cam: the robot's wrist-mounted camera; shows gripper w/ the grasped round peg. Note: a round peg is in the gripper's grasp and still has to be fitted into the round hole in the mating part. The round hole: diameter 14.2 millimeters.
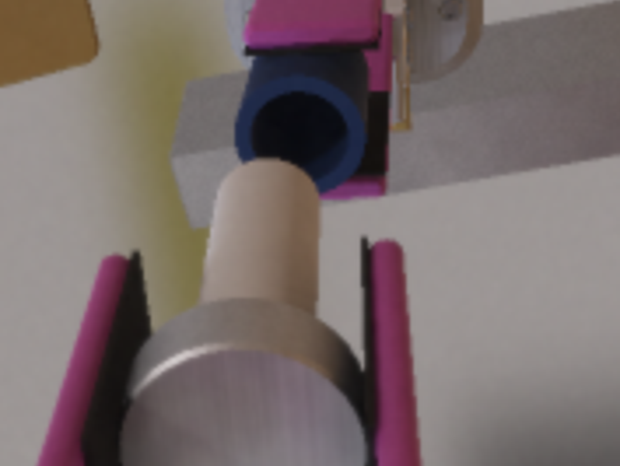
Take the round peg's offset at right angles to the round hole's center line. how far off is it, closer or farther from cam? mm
farther, 2 mm
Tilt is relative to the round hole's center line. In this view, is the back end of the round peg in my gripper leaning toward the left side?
No
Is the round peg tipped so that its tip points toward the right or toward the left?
Its tip points toward the left.
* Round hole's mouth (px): (299,137)
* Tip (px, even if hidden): (268,203)
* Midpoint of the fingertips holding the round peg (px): (257,319)
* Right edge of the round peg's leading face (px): (313,211)
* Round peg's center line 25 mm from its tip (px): (258,299)
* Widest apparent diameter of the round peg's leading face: 91 px
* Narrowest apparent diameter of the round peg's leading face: 81 px
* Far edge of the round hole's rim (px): (290,181)
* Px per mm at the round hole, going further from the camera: 6.4
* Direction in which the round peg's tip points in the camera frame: [0.01, -0.46, 0.89]
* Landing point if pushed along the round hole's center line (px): (280,146)
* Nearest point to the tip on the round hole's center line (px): (289,194)
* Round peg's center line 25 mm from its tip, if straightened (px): (248,299)
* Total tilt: 2.7 degrees
